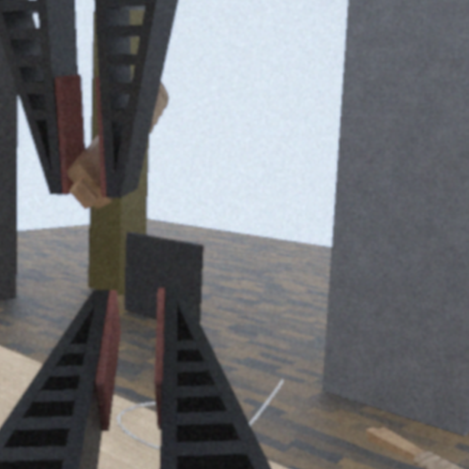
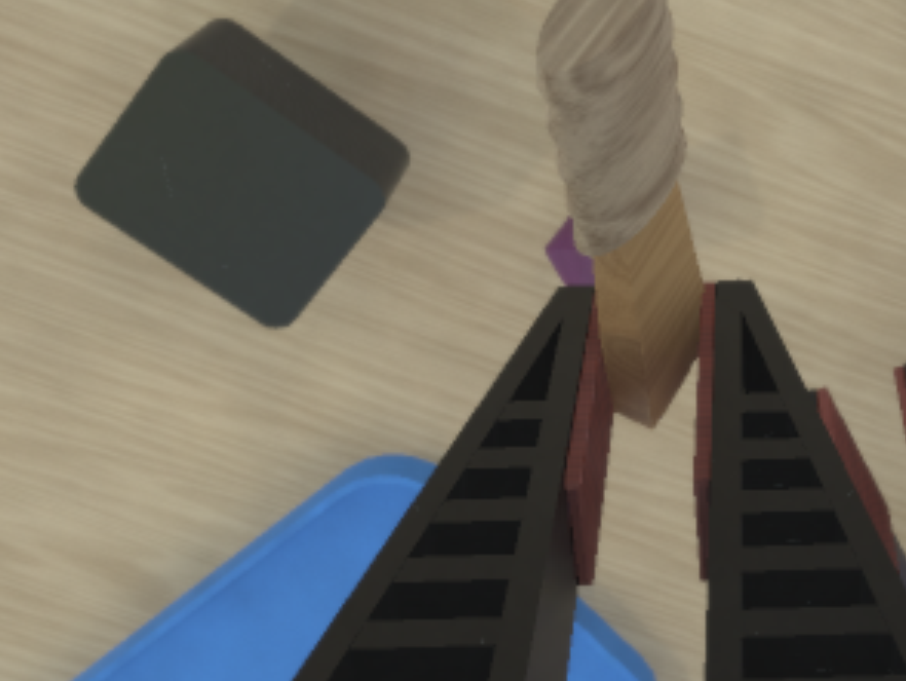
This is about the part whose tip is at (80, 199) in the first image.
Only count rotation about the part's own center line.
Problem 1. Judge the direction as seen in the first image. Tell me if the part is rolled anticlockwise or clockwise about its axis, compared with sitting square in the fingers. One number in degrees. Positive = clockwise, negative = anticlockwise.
-29
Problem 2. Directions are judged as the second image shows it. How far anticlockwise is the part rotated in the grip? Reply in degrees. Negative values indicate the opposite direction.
-29
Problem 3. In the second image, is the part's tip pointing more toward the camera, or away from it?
away
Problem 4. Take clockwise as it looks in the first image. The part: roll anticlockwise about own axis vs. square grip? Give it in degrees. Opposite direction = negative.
29
